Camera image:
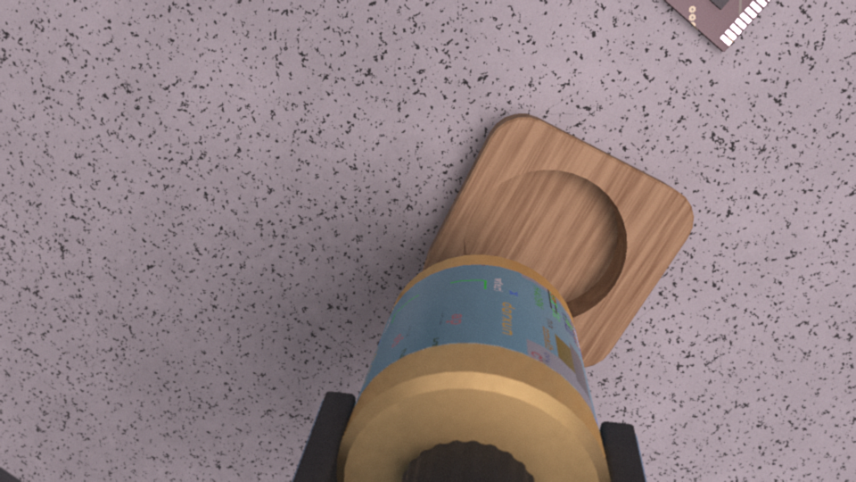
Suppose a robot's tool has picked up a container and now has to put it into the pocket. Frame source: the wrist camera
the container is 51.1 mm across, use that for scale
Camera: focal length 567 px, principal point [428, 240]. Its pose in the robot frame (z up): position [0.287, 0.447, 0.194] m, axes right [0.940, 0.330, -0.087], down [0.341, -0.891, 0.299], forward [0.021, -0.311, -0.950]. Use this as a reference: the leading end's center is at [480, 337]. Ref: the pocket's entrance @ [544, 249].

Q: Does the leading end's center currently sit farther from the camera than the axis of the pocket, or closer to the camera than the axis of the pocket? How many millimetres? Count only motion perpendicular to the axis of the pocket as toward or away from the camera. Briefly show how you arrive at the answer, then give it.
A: Leading end at [480, 337], pocket at [544, 249]
Gap along the axis ≈ 39.6 mm
Pushed straight in, it lands at [480, 284]
Its miss has a component of 24.7 px farther from the camera
Scale that way ≈ 2.78 px/mm
Offset = 24.7 / 2.78 = 8.9 mm
=> 8.9 mm farther

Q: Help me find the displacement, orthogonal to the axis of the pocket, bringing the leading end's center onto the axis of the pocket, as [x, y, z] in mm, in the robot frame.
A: [15.5, 19.3, 0.0]

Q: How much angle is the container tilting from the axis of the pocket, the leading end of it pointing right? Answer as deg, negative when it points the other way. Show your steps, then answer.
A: Leading end at [480, 337]
50 mm back along its center line: [470, 468]
If it were straight, that would be at [480, 456]
The difference has a component of 11.9 px left
At about 5.12 px/mm, that's 11.9 / 5.12 = 2.3 mm
Its back end leans asin(2.3 / 50) = 3° that way, so its leading end points right
=> 3

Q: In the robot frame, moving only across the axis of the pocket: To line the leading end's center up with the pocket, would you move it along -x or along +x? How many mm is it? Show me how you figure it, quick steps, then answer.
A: Move right ≈ 23.0 mm, along [0.86, 0.50, 0.00]
Move farther from the camera ≈ -8.9 mm, along [0.50, -0.86, 0.00]
x: 23.0 × 0.86 + -8.9 × 0.5 = 15.3 mm
=> 15.3 mm +x

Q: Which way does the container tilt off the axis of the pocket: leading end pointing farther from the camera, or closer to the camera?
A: closer

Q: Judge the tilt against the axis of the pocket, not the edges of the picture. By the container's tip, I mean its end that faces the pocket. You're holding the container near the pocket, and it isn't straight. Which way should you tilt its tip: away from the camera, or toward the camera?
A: away

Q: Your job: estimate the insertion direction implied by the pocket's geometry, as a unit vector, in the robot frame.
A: [0.00, 0.00, -1.00]
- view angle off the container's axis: 31 degrees
